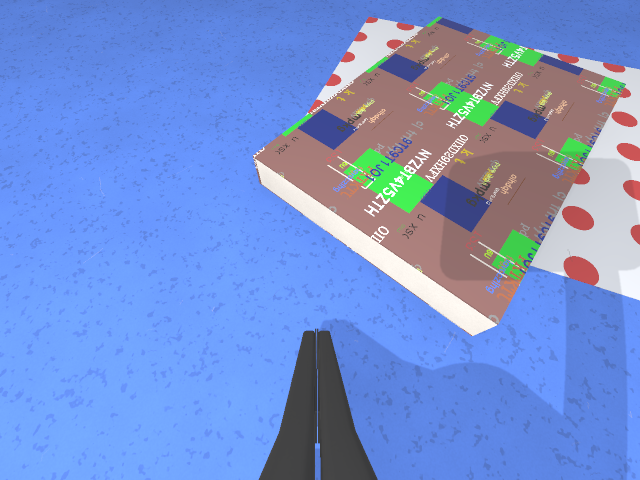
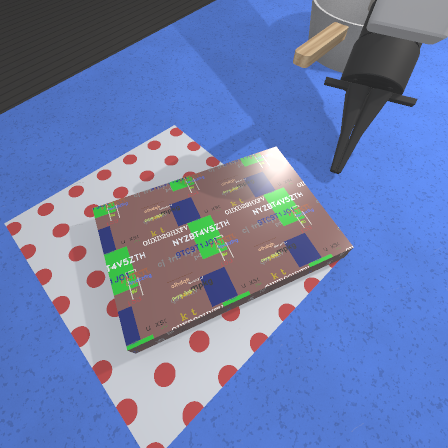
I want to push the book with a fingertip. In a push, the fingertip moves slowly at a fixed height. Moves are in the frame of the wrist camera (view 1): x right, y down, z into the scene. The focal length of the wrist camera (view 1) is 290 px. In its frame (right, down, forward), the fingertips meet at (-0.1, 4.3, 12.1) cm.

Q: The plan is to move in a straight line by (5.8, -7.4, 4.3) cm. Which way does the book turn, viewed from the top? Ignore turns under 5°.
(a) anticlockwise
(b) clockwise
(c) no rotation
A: c

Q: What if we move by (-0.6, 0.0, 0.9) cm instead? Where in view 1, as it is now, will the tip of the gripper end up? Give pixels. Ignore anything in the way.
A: (304, 335)

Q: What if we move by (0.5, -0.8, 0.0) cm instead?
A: (329, 324)

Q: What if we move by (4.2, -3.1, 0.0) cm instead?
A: (416, 268)
